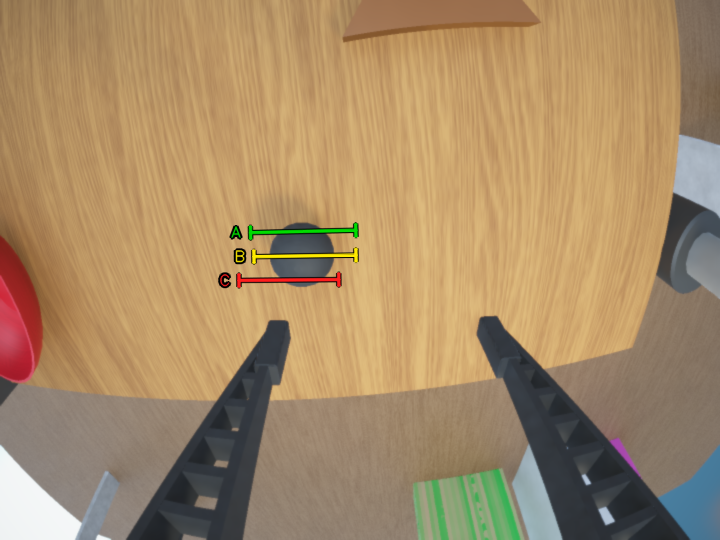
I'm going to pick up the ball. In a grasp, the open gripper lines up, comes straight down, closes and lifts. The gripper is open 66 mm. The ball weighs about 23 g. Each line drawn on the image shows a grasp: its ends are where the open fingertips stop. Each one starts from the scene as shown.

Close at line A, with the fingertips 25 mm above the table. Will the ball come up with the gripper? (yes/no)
no

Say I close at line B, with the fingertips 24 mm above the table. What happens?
It's held firmly, and lifts cleanly.
